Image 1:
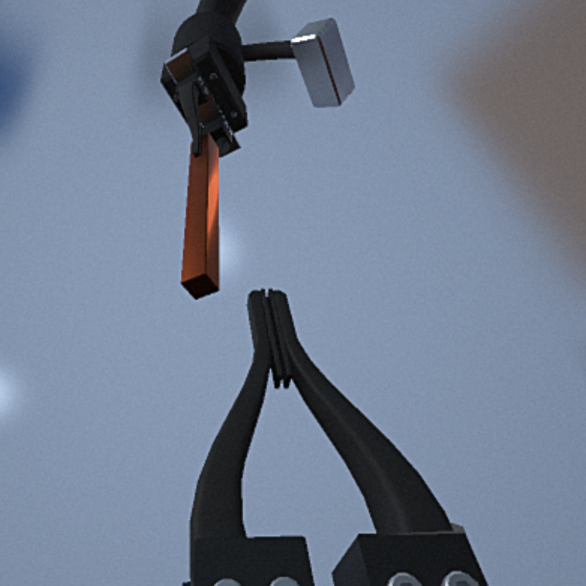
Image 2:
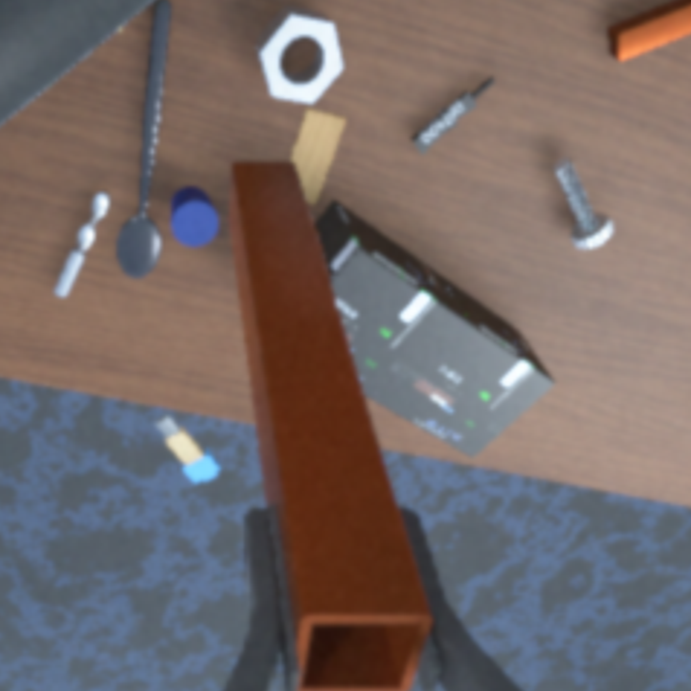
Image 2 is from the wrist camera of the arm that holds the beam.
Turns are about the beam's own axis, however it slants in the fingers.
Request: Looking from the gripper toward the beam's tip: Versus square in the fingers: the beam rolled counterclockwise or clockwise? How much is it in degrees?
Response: 0°
